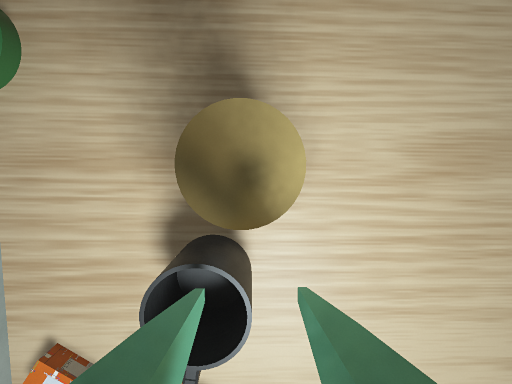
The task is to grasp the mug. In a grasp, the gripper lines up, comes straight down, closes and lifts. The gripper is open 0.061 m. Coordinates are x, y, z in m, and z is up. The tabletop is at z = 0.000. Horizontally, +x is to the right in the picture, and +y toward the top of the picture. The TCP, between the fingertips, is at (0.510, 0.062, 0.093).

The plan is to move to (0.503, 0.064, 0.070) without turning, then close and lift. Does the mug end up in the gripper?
Yes.

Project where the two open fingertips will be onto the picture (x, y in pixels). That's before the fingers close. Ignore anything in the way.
(201, 275) and (282, 275)

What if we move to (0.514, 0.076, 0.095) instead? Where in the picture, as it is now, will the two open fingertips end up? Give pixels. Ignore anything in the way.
(211, 275) and (305, 274)

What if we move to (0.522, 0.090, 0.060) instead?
(228, 238) and (304, 237)

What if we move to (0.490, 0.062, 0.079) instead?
(181, 284) and (266, 283)

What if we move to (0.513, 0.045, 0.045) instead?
(220, 283) and (289, 282)

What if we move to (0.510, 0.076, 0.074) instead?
(209, 261) and (292, 260)

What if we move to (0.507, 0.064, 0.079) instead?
(204, 281) and (289, 280)

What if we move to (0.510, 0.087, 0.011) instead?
(220, 226) and (280, 226)

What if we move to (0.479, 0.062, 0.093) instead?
(158, 295) and (251, 294)
